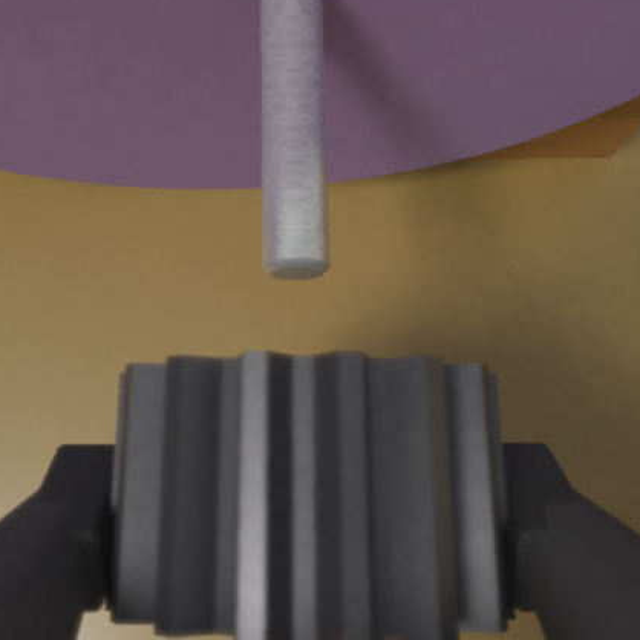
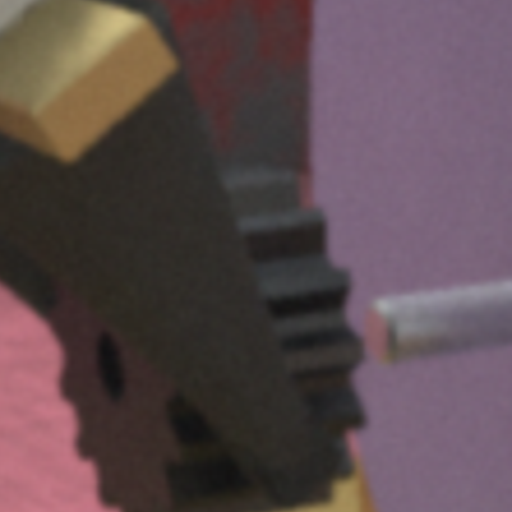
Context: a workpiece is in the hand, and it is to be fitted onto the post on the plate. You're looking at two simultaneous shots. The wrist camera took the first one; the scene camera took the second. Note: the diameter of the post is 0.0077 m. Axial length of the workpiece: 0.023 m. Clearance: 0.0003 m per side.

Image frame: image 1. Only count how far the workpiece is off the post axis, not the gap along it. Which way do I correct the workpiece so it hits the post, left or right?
left
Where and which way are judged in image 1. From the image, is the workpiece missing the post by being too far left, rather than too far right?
No
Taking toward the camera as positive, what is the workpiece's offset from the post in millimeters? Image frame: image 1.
1 mm
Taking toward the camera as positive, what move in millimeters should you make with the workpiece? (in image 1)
-1 mm
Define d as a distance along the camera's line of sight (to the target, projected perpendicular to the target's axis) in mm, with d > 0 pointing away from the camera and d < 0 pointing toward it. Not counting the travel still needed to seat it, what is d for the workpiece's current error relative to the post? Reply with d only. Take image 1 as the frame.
-1
